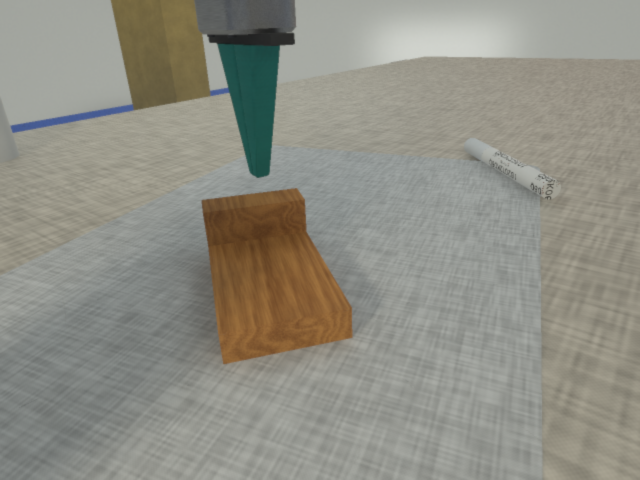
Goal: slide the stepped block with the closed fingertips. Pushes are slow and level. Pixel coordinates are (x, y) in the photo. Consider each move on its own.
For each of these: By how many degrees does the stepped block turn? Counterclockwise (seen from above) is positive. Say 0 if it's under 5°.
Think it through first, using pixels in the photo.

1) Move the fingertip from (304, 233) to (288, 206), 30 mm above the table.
Center of mass: (265, 263)
Looking along the push, its line passes 21 mm right of the center of mass.
Pushing on the right turns it counterclockwise.
Answer: 14

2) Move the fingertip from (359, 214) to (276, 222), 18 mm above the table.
Center of mass: (265, 263)
Looking along the push, its line passes 42 mm right of the center of mass.
Pushing on the right turns it counterclockwise.
Answer: 17

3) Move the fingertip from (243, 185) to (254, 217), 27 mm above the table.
Center of mass: (265, 263)
The line of the push goes through the center of mass.
That leaves almost no lever to turn it.
Answer: 0

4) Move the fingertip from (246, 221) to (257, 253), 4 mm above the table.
Center of mass: (265, 263)
Looking along the push, its line passes 1 mm right of the center of mass.
That leaves almost no lever to turn it.
Answer: 0

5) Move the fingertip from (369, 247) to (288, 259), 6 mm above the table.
Center of mass: (265, 263)
Looking along the push, its line passes 12 mm right of the center of mass.
Pushing on the right turns it counterclockwise.
Answer: 16
